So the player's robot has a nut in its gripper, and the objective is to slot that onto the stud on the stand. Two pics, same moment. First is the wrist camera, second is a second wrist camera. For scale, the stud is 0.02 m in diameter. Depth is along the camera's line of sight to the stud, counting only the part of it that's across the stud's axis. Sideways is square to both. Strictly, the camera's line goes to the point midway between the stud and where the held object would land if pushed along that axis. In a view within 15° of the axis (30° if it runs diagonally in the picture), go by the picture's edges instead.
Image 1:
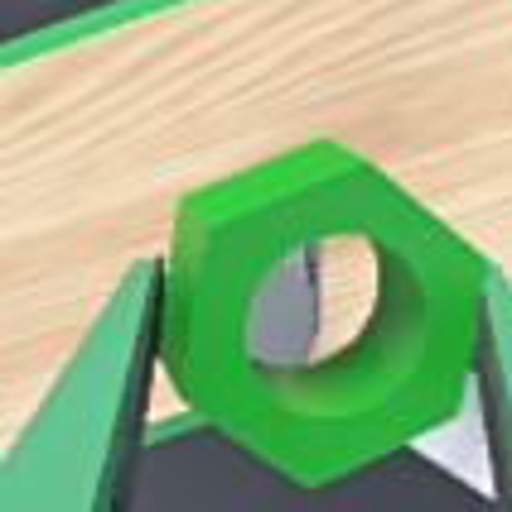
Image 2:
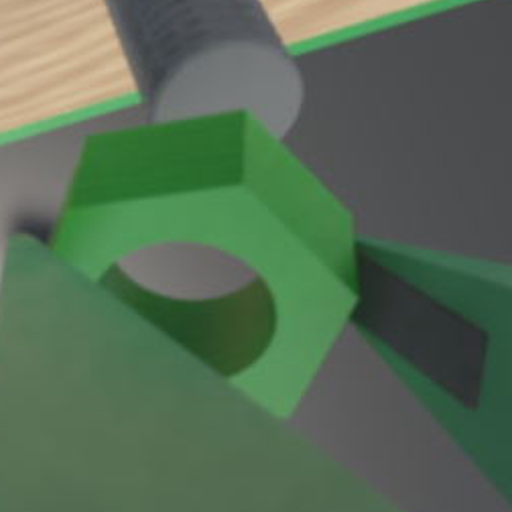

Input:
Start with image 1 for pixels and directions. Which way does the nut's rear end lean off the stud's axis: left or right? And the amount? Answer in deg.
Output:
16° right
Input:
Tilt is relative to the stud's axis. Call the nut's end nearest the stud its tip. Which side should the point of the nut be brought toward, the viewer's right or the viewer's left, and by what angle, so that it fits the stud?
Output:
The viewer's right, 16°
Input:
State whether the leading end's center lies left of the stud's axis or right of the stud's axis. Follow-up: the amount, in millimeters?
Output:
6.9 mm right
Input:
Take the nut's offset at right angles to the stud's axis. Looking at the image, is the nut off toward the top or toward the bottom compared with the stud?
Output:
It's off toward the top of the image.
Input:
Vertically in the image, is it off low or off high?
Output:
High
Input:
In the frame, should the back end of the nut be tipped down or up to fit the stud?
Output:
up
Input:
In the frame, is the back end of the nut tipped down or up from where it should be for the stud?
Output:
down
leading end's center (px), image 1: [296, 285]
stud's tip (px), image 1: [246, 319]
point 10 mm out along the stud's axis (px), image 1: [242, 339]
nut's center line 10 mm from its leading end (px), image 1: [320, 309]
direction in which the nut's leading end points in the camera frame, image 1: [-0.30, -0.19, 0.94]
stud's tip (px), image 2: [227, 108]
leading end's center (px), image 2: [189, 233]
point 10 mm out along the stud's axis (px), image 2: [248, 152]
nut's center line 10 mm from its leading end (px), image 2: [185, 280]
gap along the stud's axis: 15.5 mm
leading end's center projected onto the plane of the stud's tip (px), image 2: [163, 161]
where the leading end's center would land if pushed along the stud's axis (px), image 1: [298, 258]
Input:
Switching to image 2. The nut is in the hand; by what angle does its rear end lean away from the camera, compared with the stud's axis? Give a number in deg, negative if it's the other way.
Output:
-11
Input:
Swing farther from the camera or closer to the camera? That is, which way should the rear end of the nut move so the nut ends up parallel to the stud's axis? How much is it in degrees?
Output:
11° farther
